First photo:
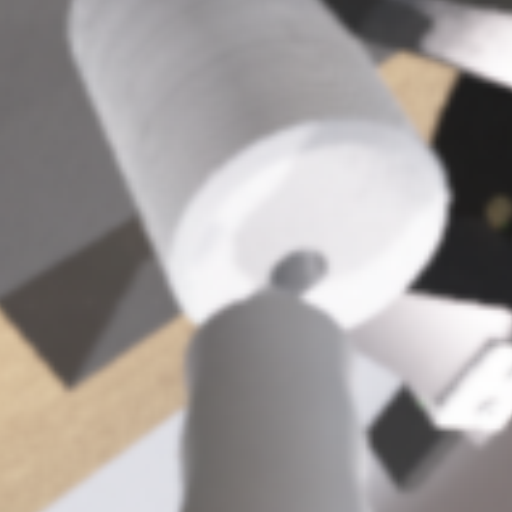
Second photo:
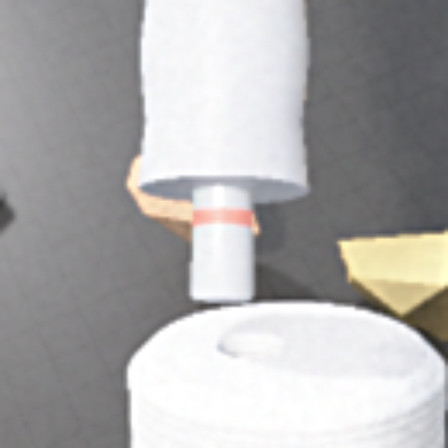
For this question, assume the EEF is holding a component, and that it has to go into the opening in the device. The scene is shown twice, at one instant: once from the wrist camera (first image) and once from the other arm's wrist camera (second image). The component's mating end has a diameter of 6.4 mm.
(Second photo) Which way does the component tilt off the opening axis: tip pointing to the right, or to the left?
Left
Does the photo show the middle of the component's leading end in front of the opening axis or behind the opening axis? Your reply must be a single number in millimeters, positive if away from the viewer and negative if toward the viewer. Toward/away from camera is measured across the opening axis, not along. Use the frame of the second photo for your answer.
3.7
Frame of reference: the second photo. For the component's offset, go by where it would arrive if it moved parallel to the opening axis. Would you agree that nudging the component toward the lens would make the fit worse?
No
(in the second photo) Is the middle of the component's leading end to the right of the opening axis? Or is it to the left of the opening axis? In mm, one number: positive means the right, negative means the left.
-2.9
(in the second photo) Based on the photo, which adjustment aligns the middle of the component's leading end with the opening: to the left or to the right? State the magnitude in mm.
Right, 2.9 mm
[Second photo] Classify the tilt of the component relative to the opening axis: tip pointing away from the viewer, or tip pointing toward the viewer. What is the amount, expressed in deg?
Toward, 22°
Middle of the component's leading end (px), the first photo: (269, 309)
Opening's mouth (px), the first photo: (298, 273)
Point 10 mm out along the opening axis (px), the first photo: (329, 335)
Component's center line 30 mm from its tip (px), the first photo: (272, 480)
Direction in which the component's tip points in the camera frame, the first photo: [-0.01, -0.50, 0.86]
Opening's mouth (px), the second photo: (251, 346)
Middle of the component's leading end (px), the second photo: (222, 299)
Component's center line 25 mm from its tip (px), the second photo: (224, 63)
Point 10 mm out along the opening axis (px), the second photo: (249, 251)
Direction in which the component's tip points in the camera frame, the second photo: [-0.01, 1.00, -0.07]
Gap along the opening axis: 3.9 mm
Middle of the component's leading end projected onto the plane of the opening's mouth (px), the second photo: (222, 334)
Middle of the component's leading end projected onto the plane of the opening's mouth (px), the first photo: (257, 285)
